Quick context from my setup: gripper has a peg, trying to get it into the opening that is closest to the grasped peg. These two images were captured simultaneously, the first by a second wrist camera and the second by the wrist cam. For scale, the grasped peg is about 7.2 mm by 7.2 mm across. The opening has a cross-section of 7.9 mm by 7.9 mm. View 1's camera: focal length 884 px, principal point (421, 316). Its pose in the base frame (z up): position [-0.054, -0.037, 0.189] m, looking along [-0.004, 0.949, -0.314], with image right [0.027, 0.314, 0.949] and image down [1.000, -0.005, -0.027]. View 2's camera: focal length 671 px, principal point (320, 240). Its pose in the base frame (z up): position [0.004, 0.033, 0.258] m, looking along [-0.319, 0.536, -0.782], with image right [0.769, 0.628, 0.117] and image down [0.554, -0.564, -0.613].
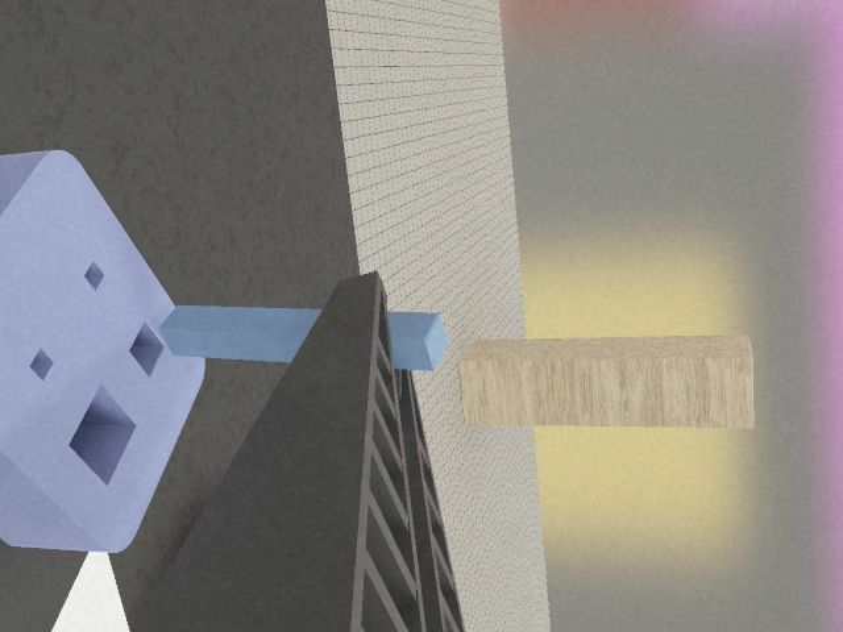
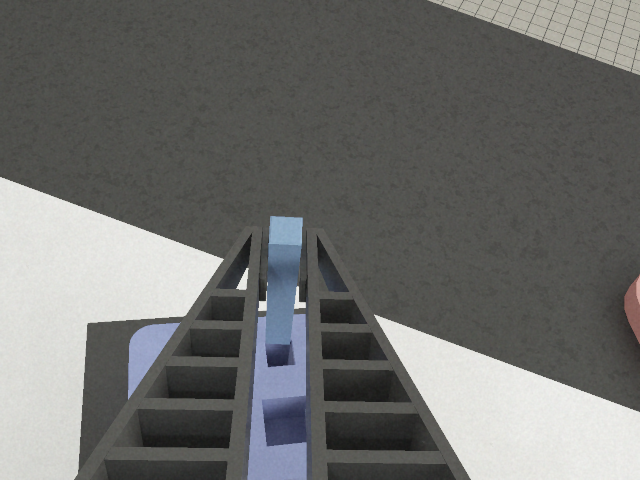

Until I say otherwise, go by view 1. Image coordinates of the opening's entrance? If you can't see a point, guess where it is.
(147, 348)
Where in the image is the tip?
(173, 330)
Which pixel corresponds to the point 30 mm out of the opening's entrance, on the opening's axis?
(283, 345)
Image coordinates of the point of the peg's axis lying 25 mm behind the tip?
(278, 334)
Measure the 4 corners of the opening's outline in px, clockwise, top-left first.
(146, 320), (164, 345), (149, 376), (130, 350)
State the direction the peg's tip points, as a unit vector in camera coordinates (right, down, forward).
[-0.90, -0.03, 0.42]
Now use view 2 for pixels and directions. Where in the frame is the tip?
(278, 333)
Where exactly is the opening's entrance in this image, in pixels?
(279, 353)
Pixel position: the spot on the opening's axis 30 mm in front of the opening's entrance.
(287, 297)
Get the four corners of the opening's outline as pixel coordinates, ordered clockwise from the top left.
(264, 342), (291, 340), (294, 364), (267, 366)
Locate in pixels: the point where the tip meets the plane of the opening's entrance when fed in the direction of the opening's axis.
(277, 340)
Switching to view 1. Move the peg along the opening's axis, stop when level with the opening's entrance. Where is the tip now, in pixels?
(155, 330)
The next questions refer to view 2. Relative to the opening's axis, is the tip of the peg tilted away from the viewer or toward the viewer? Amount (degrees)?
7 deg away
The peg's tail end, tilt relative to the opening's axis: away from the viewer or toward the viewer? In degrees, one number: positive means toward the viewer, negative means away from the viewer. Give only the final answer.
+7
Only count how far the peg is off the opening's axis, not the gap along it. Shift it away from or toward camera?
Toward
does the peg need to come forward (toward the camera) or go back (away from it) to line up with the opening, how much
forward, 4 mm
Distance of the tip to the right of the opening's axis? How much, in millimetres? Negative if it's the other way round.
-1
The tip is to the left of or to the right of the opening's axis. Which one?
left
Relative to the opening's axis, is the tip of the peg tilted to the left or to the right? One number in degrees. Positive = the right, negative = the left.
+1
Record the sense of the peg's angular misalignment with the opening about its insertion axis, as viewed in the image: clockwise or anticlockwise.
clockwise
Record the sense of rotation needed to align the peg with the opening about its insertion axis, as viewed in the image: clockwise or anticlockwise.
anticlockwise
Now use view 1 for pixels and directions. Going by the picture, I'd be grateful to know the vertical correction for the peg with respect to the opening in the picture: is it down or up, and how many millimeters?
Down, 3 mm
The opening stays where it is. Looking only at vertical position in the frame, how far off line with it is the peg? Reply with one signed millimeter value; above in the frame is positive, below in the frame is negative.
+3 mm
